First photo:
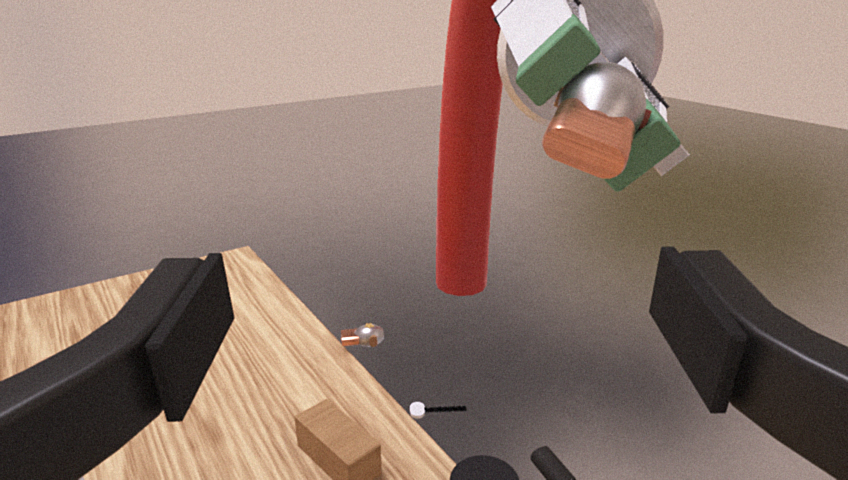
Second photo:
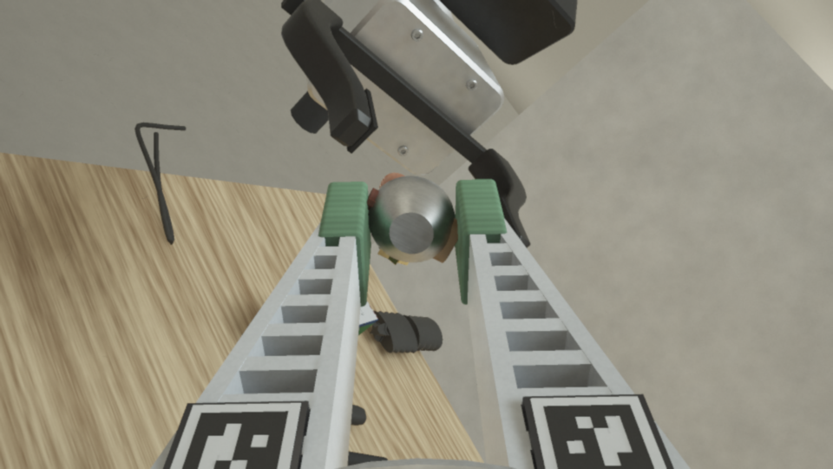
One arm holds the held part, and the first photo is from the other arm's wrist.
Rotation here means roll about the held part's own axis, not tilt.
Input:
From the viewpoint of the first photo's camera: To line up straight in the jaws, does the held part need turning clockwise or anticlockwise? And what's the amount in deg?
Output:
clockwise, 29°

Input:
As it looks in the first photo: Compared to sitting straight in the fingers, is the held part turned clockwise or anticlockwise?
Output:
anticlockwise

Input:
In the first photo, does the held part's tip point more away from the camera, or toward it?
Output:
toward

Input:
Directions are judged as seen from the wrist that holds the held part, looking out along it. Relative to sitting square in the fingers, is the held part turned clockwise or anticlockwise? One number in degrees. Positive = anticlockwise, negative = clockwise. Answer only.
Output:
-29
